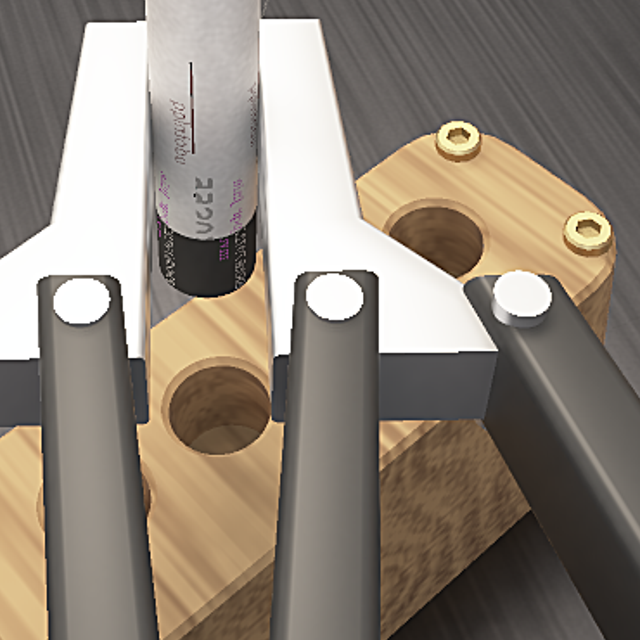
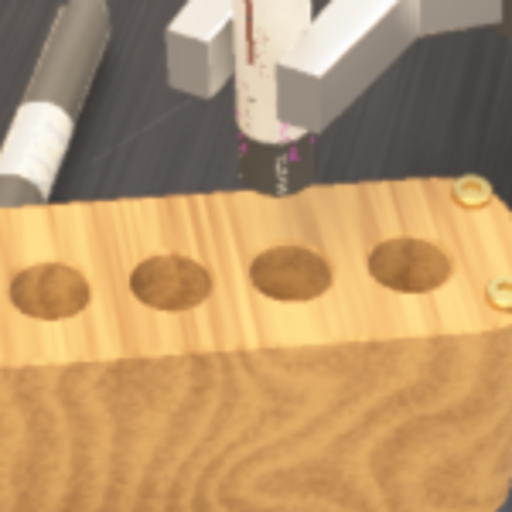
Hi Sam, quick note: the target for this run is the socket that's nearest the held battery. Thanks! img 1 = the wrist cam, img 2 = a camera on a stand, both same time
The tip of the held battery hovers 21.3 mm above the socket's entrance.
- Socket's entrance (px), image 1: (219, 405)
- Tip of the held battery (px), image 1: (207, 260)
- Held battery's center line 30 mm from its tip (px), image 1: (203, 62)
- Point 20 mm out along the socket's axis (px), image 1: (200, 300)
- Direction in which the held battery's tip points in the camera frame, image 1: [0.02, 0.73, 0.68]
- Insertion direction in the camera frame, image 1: [0.11, 0.73, 0.68]
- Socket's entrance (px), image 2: (290, 269)
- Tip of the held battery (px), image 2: (277, 175)
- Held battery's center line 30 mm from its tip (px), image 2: (270, 3)
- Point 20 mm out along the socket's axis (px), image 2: (297, 167)
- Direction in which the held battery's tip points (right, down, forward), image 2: [0.09, 0.84, 0.53]
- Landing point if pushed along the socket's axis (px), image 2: (271, 284)
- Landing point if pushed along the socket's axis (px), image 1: (225, 373)
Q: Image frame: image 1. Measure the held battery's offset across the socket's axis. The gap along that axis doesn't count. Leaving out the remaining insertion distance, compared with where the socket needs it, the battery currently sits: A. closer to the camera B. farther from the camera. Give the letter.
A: B
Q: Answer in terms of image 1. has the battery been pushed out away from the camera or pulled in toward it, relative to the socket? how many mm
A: pushed out away from the camera, 4.1 mm
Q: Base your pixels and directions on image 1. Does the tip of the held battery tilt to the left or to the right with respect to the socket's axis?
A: Left
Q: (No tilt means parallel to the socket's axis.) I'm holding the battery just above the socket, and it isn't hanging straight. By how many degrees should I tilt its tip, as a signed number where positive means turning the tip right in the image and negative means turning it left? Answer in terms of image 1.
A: 5°
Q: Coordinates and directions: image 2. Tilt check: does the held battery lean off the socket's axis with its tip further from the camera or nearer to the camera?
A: Nearer
